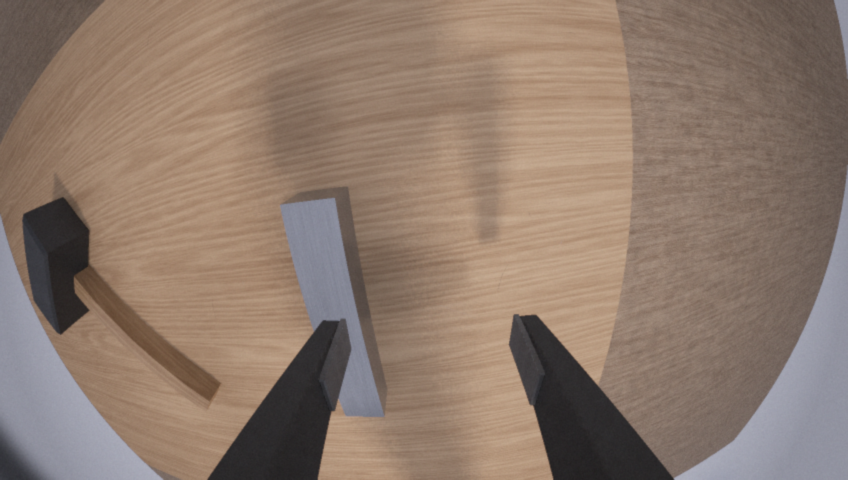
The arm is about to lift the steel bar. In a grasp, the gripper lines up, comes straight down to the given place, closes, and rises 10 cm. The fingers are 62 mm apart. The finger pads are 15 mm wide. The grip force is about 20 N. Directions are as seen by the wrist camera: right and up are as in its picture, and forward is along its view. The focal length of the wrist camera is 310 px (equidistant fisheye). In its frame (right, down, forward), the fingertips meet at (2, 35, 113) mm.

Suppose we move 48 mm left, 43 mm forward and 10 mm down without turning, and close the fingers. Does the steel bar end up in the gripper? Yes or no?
Yes
